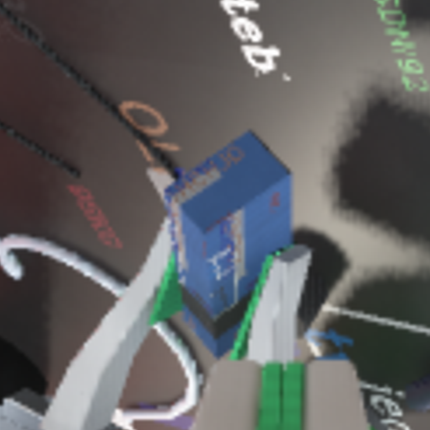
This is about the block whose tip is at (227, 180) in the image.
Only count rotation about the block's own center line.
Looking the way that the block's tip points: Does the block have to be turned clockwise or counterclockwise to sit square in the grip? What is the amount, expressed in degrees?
22 deg clockwise
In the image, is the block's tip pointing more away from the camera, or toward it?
toward
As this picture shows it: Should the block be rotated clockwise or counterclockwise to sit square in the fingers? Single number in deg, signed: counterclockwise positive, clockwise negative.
22
